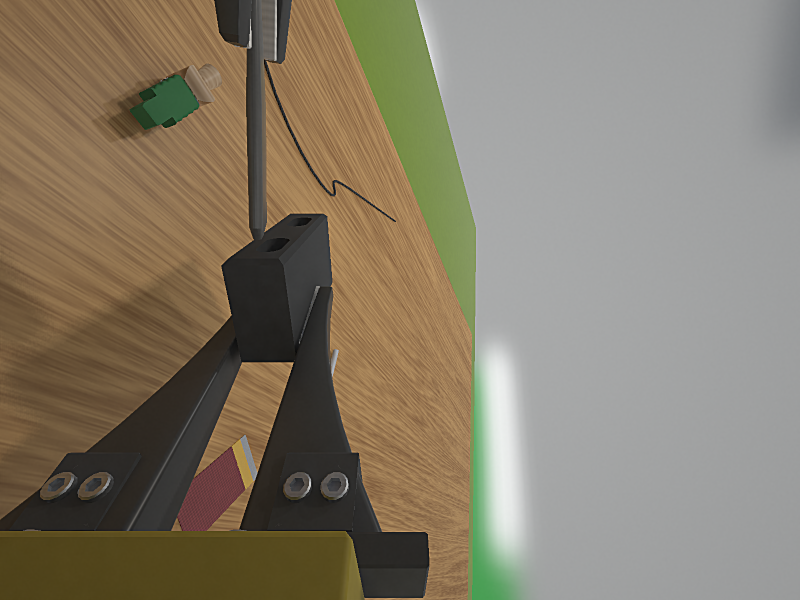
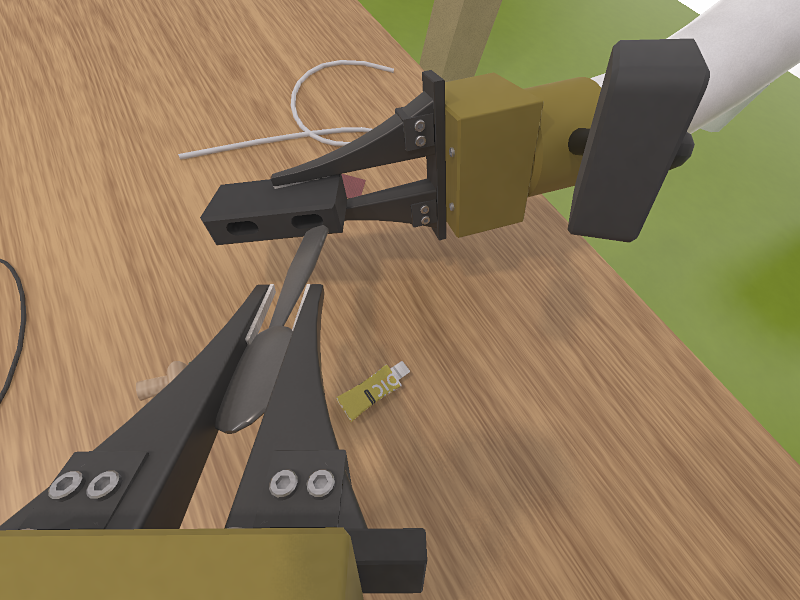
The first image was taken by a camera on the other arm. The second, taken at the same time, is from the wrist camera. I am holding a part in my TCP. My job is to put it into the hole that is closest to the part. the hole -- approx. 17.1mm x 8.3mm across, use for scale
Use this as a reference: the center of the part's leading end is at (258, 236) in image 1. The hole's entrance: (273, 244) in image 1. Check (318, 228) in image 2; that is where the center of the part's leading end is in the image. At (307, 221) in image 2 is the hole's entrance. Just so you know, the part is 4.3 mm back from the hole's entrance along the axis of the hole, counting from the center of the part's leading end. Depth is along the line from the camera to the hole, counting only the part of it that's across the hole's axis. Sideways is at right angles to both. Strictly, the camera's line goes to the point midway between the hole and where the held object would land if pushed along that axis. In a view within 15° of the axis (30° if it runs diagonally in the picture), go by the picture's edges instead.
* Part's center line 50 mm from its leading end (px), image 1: (255, 53)
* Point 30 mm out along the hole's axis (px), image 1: (259, 149)
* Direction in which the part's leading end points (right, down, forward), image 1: [-0.12, 0.93, 0.35]
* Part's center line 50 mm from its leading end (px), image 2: (293, 286)
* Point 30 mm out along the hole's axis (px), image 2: (297, 258)
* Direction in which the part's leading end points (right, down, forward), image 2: [0.04, -0.63, 0.77]
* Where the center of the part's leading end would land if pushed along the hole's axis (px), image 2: (319, 223)
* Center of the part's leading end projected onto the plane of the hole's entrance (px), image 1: (260, 250)

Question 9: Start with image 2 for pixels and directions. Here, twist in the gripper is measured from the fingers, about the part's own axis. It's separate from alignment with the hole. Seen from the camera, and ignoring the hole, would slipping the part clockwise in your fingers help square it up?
Yes

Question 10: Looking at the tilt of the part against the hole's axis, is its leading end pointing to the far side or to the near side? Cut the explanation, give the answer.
Far side

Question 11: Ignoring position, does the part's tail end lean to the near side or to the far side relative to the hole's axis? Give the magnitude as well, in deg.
Near side, 5°

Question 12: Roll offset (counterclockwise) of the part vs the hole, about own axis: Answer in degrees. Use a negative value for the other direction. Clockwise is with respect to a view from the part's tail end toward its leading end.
12

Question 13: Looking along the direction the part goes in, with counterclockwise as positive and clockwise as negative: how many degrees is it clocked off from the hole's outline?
12°

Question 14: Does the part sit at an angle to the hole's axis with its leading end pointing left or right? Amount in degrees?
Right, 6°

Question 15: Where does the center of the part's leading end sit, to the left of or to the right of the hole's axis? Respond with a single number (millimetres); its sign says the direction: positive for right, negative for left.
6.6

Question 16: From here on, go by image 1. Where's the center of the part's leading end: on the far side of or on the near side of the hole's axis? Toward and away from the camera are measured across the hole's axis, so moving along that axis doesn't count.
Near side
